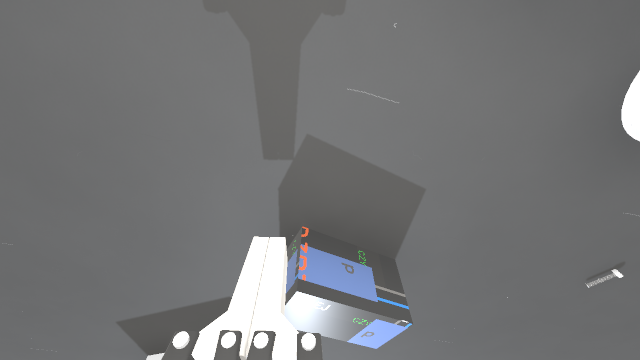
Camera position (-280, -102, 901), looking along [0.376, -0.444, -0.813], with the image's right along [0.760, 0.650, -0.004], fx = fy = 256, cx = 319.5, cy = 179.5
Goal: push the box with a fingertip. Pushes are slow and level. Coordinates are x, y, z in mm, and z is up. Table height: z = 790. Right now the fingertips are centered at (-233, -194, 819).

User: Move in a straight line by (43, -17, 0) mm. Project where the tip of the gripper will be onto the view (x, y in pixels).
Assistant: (315, 295)

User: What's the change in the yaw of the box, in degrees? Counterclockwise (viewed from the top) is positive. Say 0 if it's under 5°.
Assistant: 13
